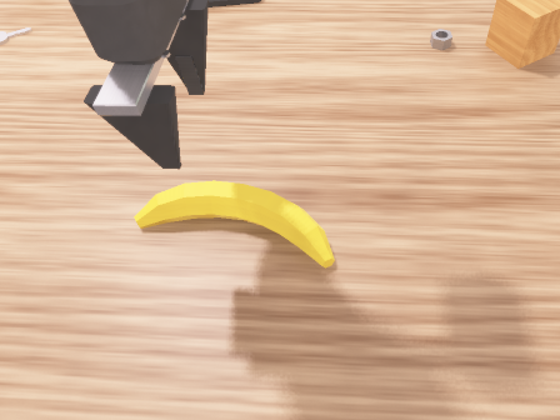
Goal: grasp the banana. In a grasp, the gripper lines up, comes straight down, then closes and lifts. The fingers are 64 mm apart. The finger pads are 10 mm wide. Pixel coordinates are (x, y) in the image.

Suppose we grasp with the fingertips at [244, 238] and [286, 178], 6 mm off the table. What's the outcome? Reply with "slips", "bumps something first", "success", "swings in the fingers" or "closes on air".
success
